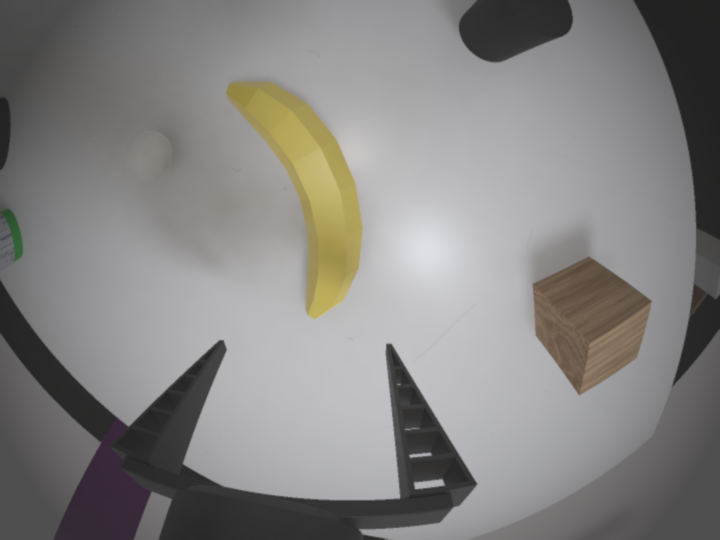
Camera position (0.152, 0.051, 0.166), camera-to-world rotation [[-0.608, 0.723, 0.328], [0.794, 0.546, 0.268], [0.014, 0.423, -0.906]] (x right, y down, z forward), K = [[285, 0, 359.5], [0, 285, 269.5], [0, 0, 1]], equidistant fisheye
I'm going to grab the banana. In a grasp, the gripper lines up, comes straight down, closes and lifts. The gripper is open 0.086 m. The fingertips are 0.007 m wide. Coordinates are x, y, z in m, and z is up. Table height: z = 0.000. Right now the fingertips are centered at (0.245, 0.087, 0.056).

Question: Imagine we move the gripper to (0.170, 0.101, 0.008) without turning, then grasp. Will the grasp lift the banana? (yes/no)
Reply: no

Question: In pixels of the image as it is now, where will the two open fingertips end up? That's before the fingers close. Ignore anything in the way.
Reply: (331, 223) and (474, 225)

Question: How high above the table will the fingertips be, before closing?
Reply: 0.008 m
